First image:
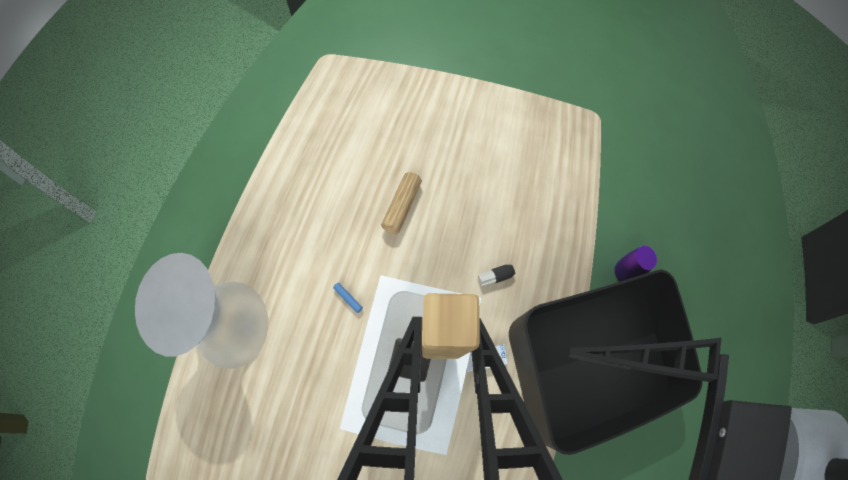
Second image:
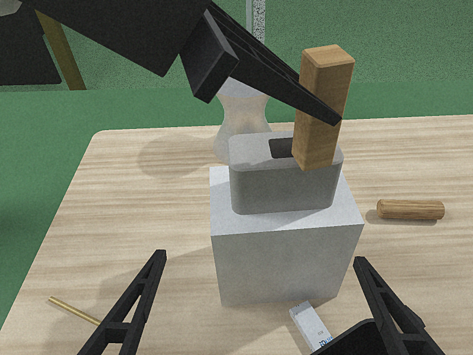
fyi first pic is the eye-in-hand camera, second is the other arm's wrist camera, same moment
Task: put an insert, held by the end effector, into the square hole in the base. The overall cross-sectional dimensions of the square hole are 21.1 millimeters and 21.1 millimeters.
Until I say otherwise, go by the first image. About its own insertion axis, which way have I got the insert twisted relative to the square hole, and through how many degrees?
Counterclockwise, through 11 degrees.

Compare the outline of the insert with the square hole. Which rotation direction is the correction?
Clockwise

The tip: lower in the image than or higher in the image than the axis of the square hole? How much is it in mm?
Higher, 11 mm

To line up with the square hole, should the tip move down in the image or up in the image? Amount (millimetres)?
Down, 11 mm

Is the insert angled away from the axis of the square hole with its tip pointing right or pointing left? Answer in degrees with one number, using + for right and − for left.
0

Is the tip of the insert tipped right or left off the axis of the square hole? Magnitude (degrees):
0°
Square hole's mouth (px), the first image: x=410, y=360
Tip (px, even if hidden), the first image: x=441, y=339
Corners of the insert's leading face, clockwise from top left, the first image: x=425, y=322, x=459, y=323, x=458, y=357, x=424, y=356
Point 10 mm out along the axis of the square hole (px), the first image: x=410, y=359
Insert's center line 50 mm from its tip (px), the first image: x=447, y=328
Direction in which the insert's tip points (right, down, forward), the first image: [0.01, 0.37, 0.93]
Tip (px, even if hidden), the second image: x=311, y=159
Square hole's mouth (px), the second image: x=285, y=147
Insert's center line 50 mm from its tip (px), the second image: x=322, y=90
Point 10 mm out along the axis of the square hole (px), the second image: x=286, y=135
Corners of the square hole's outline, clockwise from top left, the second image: x=267, y=139, x=297, y=137, x=303, y=156, x=272, y=158
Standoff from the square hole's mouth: 0 mm
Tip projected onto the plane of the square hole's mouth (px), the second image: x=311, y=159
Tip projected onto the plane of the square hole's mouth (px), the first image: x=441, y=340

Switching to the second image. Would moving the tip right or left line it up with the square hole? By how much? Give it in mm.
Left, 18 mm

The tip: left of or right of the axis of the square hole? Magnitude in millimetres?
Right, 18 mm
